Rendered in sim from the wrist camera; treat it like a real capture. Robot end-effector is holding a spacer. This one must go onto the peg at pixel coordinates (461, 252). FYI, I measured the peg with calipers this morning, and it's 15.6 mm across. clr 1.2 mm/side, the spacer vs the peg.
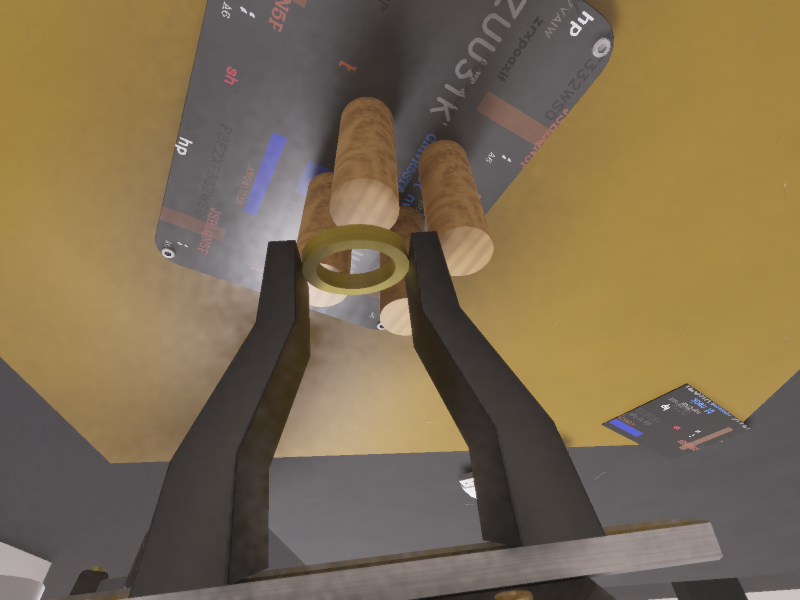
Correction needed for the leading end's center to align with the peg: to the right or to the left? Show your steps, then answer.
Leading end at x=355, y=254, peg at x=461, y=252
Gap along the axis ≈ 4.0 mm
Pushed straight on, it lands at x=355, y=243
Its miss has a component of 104.7 px to the left
Scale that way ≈ 4.12 px/mm
Offset = 104.7 / 4.12 = 25.4 mm
So: Right
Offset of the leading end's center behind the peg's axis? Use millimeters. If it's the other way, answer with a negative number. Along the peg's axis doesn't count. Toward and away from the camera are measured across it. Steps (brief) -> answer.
Leading end at x=355, y=254, peg at x=461, y=252
Gap along the axis ≈ 4.0 mm
Pushed straight on, it lands at x=355, y=243
Its miss has a component of 18.1 px toward the viewer
Scale that way ≈ 3.23 px/mm
Offset = 18.1 / 3.23 = 5.6 mm
So: -5.6
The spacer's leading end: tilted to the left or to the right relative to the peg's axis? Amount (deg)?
3 degrees left
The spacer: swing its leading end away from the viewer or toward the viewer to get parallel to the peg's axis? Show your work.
If it were straight, the spacer would be seen about 39° from end-on
It's seen about 58° from end-on
Its rear end leans 58 - 39 = 19° away from the viewer, so its leading end points toward the viewer
So: Away
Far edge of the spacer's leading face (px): x=361, y=279
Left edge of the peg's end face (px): x=430, y=255
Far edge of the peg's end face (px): x=461, y=276
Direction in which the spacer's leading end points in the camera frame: [-0.11, -0.89, 0.44]
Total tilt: 19 degrees
